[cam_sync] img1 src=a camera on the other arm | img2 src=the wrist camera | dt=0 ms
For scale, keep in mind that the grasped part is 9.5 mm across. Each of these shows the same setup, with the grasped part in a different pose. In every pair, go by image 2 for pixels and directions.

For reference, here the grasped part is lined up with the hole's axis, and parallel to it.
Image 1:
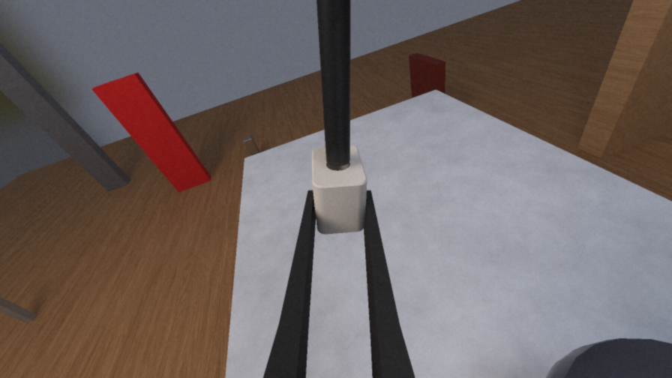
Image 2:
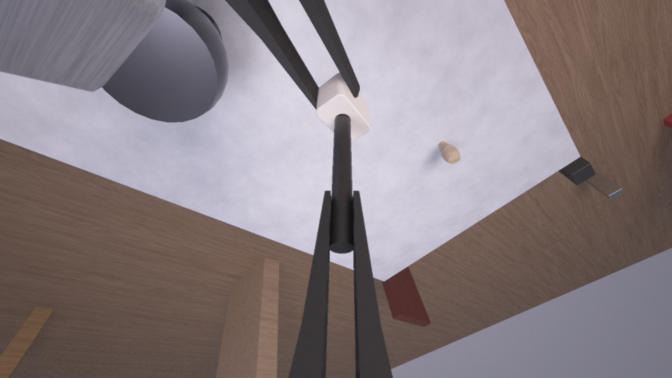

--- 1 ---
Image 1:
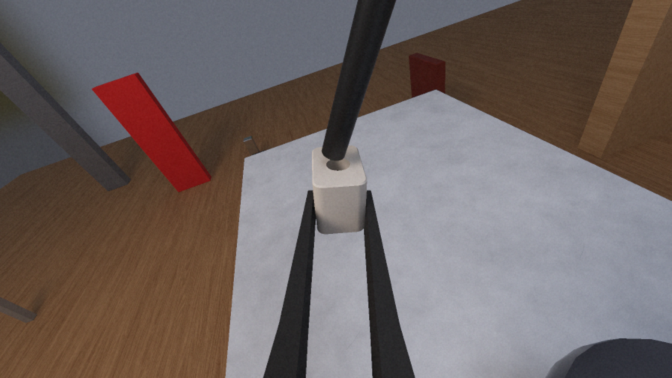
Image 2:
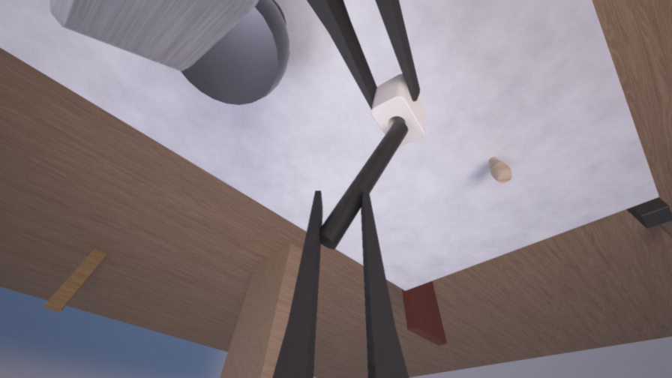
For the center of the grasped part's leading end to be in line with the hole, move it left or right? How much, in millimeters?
2.0 mm left
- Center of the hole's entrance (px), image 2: x=396, y=123
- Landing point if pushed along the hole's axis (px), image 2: x=400, y=123

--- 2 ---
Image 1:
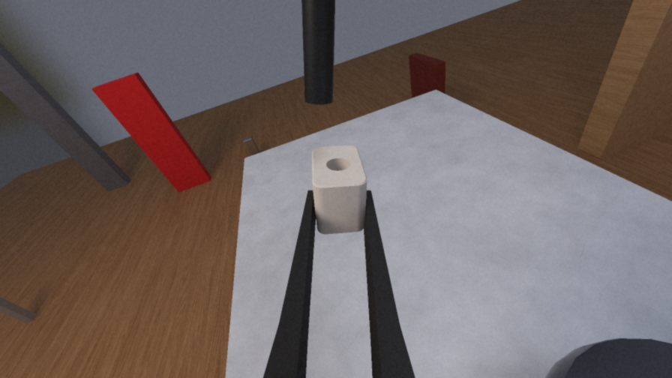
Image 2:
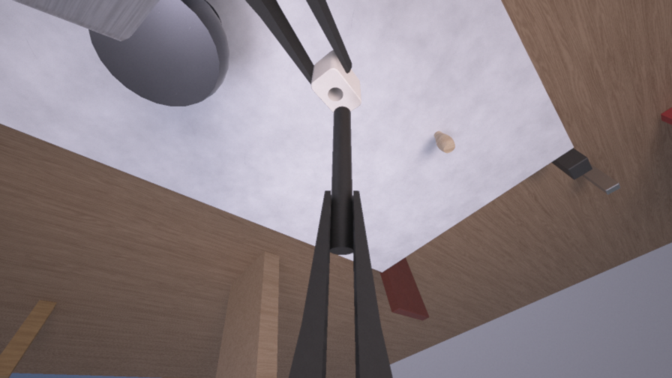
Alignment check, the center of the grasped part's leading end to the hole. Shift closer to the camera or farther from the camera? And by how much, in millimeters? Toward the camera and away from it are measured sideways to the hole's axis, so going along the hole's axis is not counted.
4.3 mm farther
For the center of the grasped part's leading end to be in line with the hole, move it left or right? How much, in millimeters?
4.1 mm left
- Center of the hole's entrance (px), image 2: x=335, y=94
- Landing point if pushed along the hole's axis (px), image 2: x=342, y=88

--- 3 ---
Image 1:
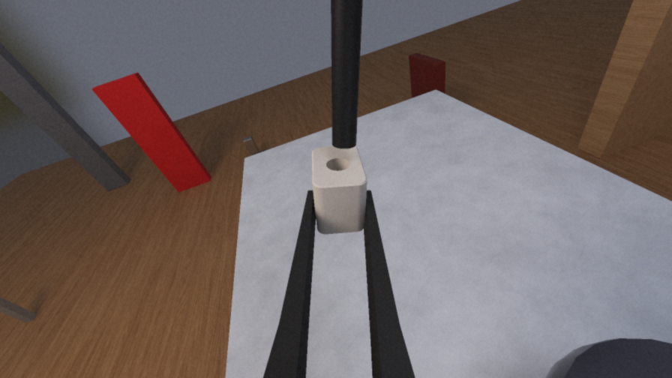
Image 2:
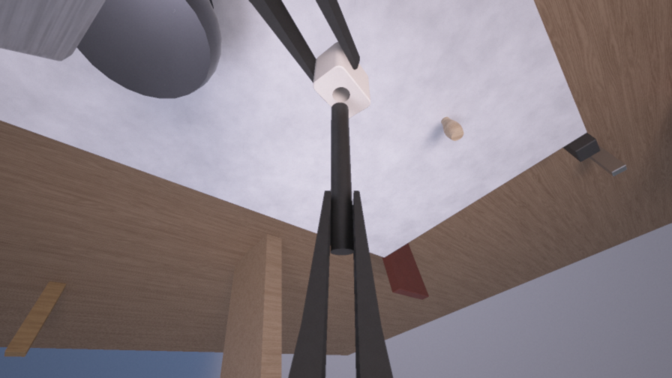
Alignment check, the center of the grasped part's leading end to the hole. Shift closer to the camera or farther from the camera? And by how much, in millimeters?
3.5 mm closer
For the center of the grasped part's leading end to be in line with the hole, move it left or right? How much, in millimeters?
0.7 mm right
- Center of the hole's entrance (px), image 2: x=341, y=94
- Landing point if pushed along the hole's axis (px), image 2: x=339, y=100
